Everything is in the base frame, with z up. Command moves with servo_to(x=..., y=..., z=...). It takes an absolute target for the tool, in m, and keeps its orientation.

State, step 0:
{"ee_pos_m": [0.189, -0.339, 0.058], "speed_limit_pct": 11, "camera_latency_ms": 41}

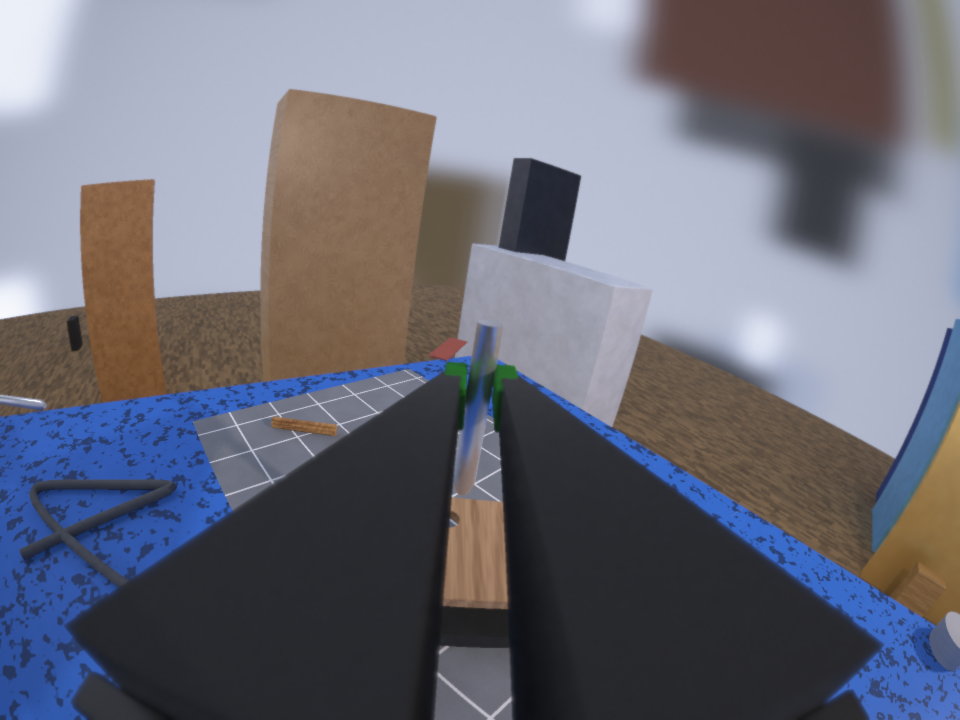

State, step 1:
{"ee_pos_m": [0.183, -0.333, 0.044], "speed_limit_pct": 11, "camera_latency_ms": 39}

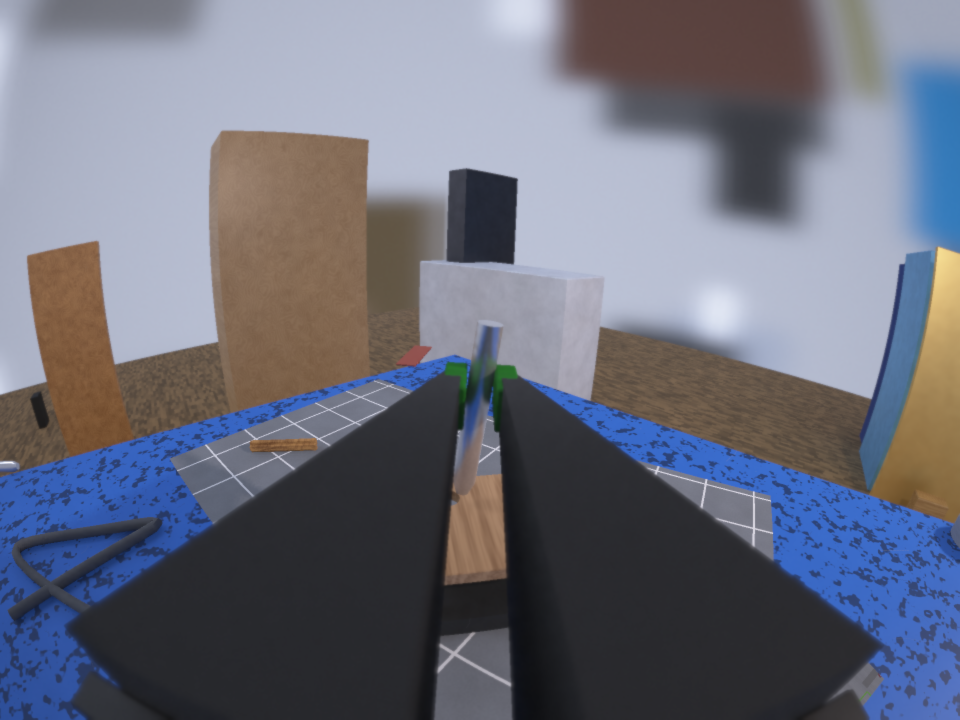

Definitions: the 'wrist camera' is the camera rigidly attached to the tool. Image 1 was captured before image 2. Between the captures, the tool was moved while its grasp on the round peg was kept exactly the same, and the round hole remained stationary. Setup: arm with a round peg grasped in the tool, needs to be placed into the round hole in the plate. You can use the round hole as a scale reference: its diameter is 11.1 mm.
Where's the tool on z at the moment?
0.044
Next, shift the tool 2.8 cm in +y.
servo_to(x=0.183, y=-0.305, z=0.044)
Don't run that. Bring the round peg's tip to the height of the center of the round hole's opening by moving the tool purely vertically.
servo_to(x=0.183, y=-0.333, z=0.038)
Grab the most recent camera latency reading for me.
39 ms
